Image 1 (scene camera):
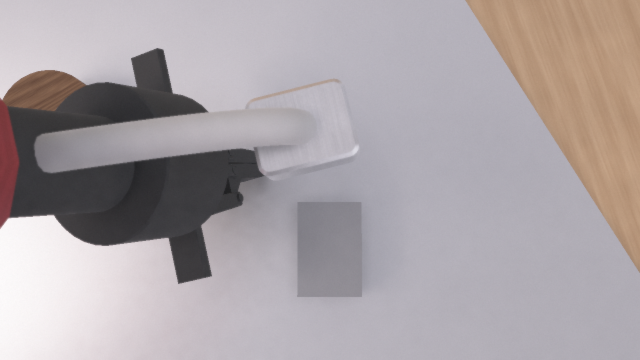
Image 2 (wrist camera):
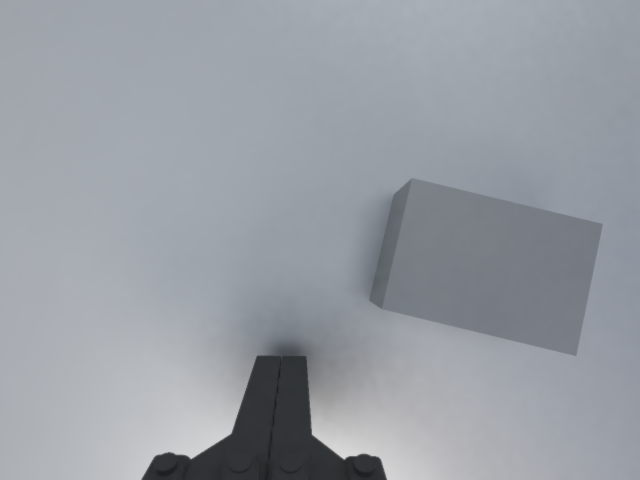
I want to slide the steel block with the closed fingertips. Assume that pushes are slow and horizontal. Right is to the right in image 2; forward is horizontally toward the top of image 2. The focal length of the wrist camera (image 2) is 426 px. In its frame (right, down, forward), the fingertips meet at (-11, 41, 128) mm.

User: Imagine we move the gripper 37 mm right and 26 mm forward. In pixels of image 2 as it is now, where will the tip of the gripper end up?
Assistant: (403, 290)

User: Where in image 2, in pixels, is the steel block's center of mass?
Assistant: (474, 266)

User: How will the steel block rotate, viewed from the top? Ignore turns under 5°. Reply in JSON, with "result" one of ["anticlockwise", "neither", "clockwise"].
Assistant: {"result": "clockwise"}

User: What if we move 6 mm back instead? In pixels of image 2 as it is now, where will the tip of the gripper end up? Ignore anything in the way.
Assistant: (282, 398)

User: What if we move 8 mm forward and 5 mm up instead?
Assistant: (280, 354)
